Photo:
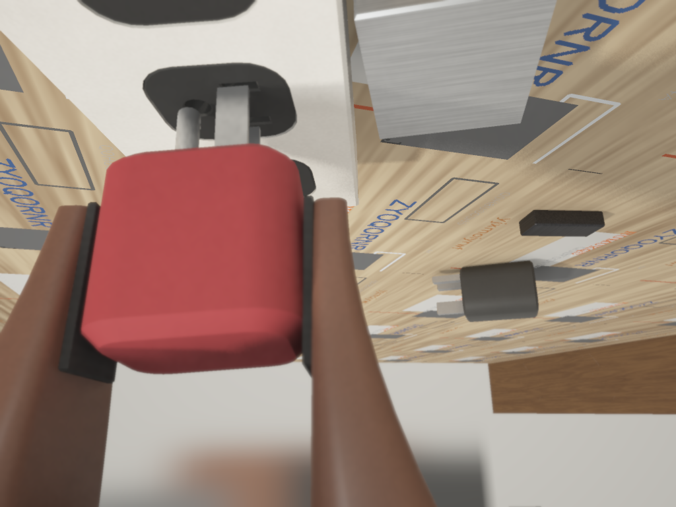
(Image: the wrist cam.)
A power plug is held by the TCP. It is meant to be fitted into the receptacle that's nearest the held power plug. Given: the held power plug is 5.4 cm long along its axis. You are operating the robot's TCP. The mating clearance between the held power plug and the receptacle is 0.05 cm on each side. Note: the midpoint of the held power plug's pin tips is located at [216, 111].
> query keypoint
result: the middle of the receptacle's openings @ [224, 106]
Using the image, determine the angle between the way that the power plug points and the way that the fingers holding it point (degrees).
5

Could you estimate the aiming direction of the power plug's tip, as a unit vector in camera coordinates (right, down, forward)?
[-0.07, -0.90, 0.43]

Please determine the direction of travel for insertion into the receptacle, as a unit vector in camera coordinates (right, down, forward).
[-0.02, -0.96, 0.29]

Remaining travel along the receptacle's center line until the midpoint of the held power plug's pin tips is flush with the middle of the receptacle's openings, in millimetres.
1.5 mm

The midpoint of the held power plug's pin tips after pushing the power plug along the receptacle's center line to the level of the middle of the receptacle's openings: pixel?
[216, 104]

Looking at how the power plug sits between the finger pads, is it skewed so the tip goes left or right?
Left

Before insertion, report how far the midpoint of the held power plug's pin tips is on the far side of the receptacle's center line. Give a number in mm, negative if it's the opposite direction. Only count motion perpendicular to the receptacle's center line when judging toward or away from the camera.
-0.3

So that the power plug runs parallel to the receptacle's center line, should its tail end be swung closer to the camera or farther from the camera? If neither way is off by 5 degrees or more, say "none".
Farther

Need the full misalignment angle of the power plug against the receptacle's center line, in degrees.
9
